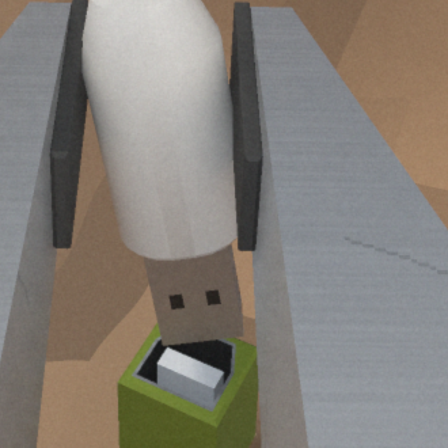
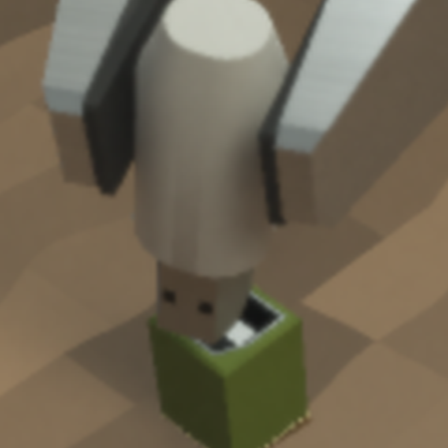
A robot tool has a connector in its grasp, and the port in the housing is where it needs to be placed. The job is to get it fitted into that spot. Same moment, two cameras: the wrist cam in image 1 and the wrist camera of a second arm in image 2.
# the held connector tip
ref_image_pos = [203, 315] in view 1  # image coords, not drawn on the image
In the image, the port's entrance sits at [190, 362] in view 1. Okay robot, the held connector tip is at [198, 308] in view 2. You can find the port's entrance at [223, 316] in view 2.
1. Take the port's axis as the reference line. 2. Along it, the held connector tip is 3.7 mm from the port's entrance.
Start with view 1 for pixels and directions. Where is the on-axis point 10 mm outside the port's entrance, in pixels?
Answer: [191, 293]

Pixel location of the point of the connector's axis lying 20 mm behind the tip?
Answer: [171, 156]

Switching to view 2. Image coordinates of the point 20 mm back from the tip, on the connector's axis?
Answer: [207, 172]

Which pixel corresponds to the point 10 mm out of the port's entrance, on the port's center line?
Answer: [215, 243]

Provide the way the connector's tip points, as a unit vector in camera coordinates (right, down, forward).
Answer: [-0.02, 0.56, 0.83]

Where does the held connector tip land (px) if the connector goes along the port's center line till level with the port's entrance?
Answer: [201, 334]

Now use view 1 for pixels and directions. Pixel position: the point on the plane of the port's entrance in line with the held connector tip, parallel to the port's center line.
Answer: [202, 339]

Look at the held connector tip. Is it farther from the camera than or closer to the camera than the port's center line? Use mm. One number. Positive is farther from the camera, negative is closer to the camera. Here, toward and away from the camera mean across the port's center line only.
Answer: 2.8

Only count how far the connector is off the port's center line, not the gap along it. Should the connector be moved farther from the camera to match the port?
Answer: No

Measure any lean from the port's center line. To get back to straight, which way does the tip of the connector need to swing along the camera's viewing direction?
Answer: Away from the camera

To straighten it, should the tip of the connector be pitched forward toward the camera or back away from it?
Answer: The tip should be pitched back away from the camera.

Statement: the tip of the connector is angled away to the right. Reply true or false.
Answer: true

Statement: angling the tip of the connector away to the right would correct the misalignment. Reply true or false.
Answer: false

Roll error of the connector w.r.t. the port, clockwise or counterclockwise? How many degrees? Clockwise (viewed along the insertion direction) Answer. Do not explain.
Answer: 27.4° counterclockwise
